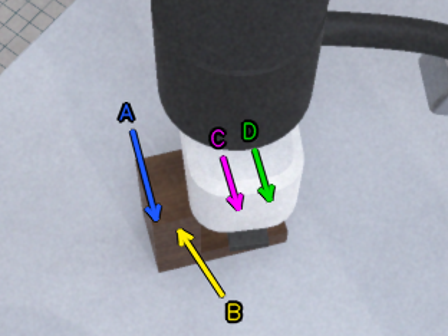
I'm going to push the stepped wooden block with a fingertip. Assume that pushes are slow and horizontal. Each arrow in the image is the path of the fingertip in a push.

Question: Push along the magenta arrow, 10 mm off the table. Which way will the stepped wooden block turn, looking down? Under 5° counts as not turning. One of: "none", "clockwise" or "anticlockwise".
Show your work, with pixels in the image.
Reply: The push goes from (223, 158) to (238, 208).
In the image, it goes mostly down.
The center of mass is at (190, 214). Projected to the push's height, it's at (190, 225).
The push's line passes right of the center of mass.
Pushing down, right of the center of mass, turns it clockwise.
Answer: clockwise
